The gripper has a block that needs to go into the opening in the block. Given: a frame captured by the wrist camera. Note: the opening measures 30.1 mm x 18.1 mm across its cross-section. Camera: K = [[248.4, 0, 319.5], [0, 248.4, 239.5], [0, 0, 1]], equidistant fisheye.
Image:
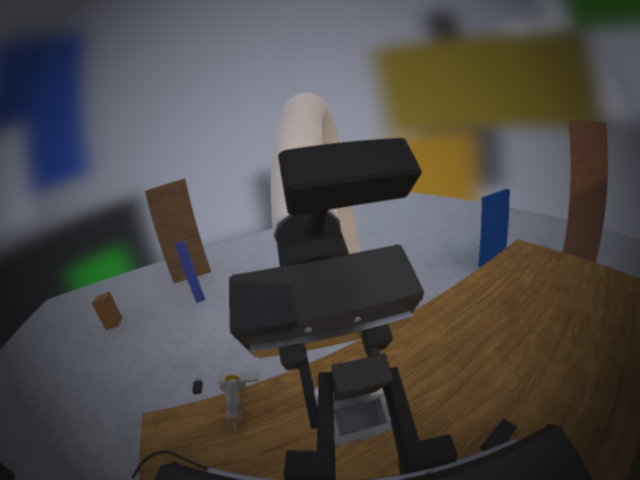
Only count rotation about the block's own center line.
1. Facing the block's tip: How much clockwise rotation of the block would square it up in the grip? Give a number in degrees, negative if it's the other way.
-9
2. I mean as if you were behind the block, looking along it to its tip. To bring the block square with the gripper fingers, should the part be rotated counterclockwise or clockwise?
Clockwise
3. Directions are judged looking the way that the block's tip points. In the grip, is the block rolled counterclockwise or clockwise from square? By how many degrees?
9° counterclockwise
